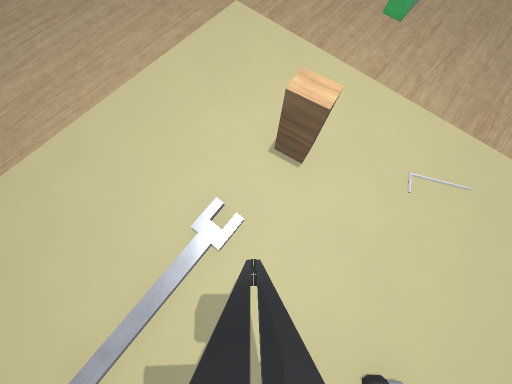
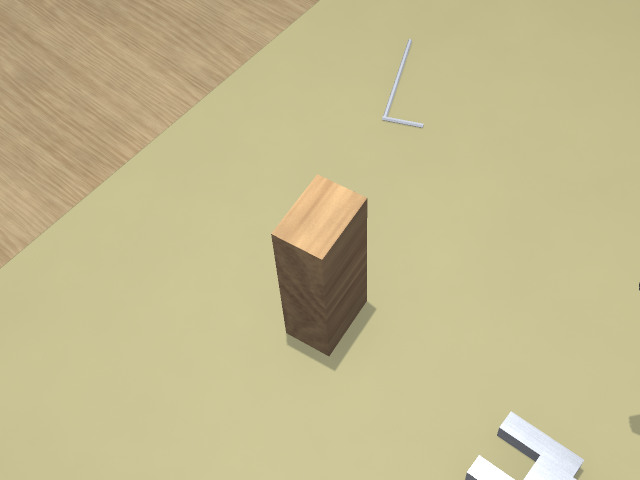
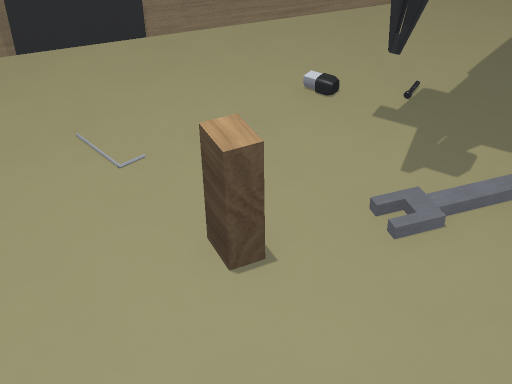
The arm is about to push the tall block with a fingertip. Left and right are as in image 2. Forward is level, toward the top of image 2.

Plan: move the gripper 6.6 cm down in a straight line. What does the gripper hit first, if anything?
Nothing
